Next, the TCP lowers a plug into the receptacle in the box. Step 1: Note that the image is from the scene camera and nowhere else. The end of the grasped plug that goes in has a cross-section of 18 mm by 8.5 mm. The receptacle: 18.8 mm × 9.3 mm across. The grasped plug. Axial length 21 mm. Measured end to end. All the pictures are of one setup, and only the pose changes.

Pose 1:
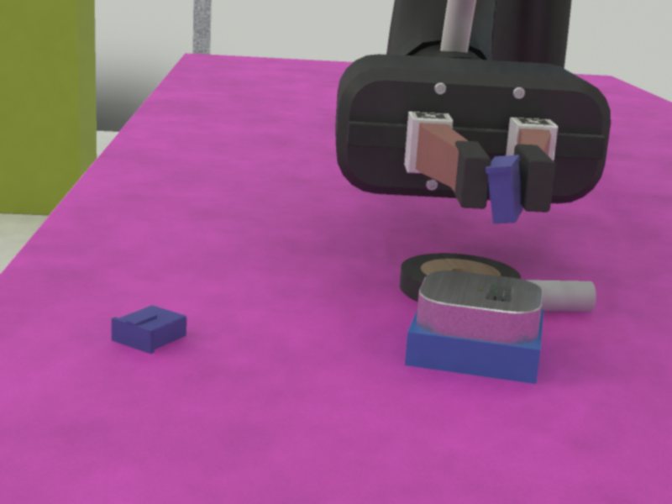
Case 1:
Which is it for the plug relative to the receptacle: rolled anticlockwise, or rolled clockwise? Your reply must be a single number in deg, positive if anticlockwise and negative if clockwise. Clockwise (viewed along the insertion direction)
-5

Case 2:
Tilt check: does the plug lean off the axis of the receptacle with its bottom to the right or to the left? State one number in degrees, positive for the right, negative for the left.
11

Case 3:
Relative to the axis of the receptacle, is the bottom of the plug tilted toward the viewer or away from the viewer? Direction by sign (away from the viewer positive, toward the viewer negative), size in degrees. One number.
0

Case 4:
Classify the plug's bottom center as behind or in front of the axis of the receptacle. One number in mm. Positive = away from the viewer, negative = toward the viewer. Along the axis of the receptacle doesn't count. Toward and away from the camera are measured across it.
2.8
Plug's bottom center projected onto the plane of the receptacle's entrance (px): [499, 290]

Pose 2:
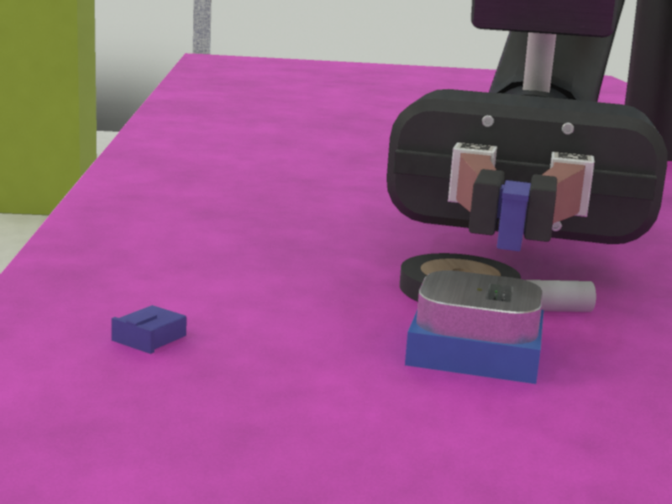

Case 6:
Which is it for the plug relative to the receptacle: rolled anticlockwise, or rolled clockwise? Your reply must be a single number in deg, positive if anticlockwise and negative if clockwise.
0

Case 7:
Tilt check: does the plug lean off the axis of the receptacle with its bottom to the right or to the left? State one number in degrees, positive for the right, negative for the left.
-1

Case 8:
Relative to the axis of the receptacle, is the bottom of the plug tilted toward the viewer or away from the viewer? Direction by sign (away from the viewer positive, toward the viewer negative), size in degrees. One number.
1

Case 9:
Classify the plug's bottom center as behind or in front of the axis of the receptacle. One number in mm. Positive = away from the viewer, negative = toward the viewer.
-0.7
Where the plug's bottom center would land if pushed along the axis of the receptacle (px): [504, 293]

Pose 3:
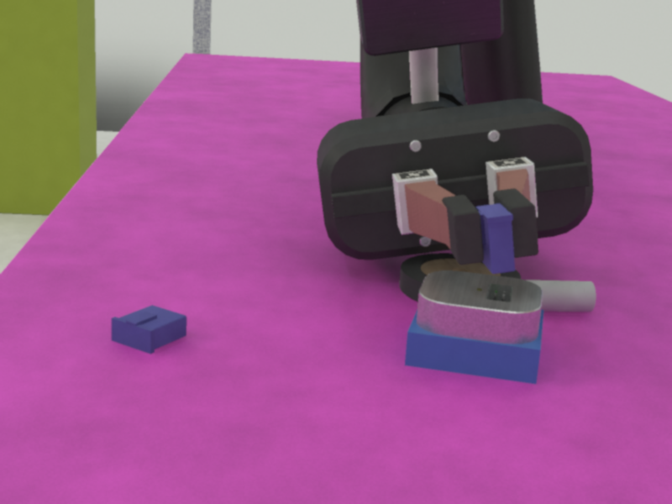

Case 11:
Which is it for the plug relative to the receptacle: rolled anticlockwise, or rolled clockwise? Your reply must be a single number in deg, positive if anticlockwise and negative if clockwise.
17

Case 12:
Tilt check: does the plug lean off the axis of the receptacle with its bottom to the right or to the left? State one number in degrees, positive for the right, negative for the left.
11

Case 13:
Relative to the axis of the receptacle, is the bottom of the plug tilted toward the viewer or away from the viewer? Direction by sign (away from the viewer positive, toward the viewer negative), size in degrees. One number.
0

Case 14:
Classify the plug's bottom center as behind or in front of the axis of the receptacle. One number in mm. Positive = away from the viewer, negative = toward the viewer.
-4.9
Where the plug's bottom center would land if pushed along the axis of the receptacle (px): [494, 296]

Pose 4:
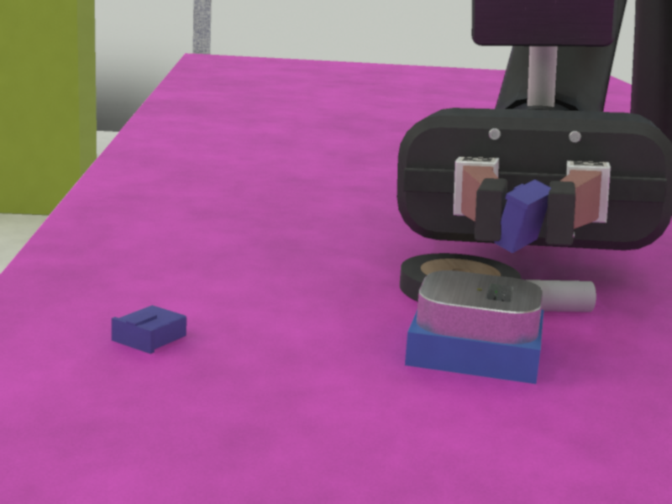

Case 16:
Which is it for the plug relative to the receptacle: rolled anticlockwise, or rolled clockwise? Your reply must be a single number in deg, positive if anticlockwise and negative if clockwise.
-26

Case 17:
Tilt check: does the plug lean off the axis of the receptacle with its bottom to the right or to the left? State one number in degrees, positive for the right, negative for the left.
-10

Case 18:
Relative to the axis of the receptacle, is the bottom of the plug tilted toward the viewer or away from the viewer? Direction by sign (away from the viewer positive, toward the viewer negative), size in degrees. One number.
13

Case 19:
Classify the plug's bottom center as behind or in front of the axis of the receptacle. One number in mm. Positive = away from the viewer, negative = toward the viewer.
2.3
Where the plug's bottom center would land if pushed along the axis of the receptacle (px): [509, 291]

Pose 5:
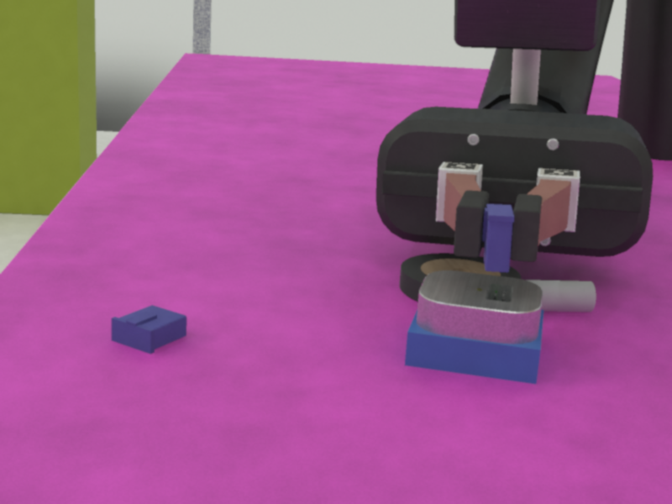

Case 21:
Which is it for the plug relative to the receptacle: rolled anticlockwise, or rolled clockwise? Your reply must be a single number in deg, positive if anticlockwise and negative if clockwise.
6

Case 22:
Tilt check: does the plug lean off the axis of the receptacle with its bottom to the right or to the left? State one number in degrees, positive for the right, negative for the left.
2

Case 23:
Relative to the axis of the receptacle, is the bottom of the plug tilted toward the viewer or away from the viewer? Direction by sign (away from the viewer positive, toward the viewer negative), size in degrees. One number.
-2

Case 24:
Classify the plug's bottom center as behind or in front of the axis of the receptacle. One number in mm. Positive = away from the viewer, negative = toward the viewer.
-1.0
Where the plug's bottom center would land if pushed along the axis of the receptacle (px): [493, 292]

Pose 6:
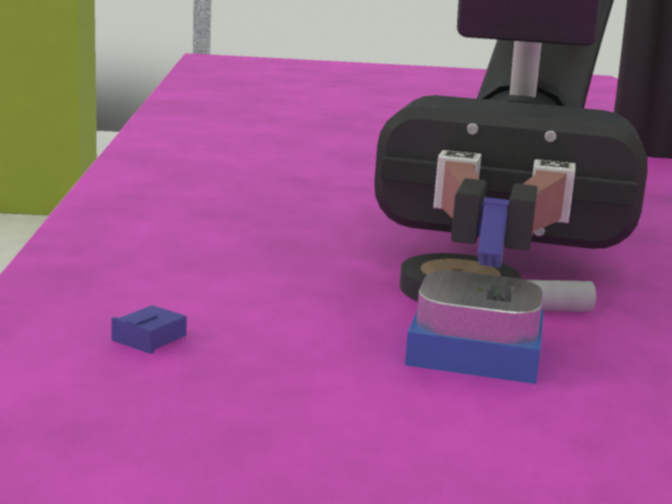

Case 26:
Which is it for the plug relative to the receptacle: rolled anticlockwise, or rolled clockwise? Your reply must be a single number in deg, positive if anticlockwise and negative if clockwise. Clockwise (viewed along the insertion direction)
0

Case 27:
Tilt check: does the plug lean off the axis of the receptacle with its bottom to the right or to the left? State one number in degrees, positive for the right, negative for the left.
-1

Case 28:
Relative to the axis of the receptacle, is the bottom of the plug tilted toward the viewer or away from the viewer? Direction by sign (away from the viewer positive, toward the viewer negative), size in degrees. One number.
-32
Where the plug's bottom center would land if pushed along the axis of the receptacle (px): [486, 291]

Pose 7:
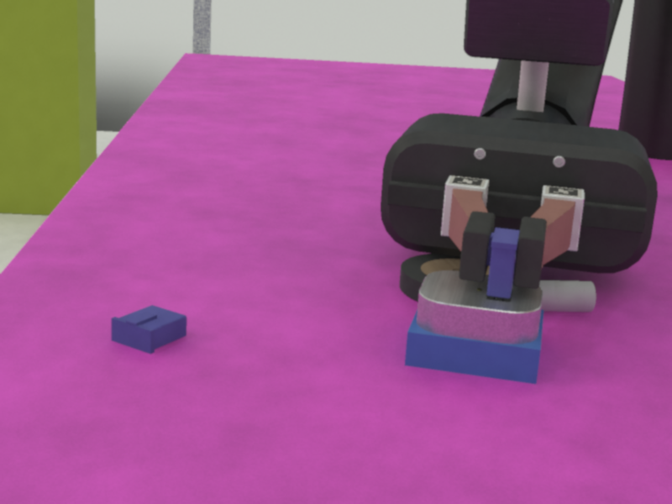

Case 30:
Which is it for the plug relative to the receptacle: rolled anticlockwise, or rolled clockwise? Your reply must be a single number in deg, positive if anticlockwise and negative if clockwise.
0

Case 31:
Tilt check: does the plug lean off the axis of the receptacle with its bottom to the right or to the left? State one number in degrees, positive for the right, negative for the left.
0

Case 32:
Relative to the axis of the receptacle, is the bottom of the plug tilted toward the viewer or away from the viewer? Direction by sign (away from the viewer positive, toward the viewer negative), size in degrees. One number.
0

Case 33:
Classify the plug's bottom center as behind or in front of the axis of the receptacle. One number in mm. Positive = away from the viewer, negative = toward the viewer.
0.0
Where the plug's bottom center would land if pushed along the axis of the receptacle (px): [499, 292]

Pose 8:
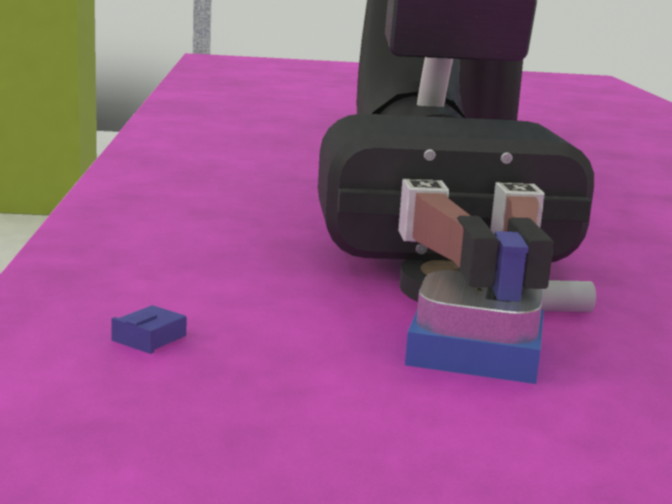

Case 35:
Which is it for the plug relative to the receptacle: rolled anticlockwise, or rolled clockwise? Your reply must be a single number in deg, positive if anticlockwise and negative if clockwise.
13

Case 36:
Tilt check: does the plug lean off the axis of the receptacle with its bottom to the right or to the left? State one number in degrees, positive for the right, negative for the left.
0

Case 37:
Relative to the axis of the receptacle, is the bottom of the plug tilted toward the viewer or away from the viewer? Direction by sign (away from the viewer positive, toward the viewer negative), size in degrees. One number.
0

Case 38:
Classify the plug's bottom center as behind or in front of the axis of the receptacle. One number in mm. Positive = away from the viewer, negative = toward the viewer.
-0.1
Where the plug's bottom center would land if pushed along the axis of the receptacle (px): [505, 293]
